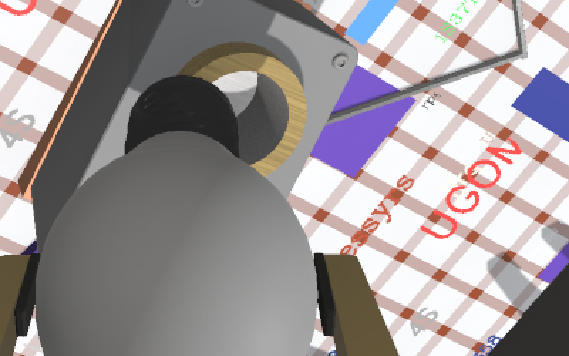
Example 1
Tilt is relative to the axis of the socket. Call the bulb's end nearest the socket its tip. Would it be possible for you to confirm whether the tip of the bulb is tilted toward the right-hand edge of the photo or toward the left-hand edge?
It is tilted toward the right-hand edge.
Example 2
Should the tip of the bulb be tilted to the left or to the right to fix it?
The tip should be tilted to the left.
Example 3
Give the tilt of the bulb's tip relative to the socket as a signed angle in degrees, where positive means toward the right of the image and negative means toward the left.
+14°
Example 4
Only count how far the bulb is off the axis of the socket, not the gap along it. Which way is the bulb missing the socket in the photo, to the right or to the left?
It's missing it to the left.
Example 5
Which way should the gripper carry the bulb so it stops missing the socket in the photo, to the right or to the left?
It should carry it to the right.
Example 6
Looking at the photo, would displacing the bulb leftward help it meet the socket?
No
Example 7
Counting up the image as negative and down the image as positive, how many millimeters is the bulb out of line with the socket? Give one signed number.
-7.3 mm
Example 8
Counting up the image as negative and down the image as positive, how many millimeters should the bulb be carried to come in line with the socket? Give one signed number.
+7.3 mm
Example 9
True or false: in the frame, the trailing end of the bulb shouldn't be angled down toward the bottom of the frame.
True
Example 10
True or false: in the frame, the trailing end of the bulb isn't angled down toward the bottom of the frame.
False
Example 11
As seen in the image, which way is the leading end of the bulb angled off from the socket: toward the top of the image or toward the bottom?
top
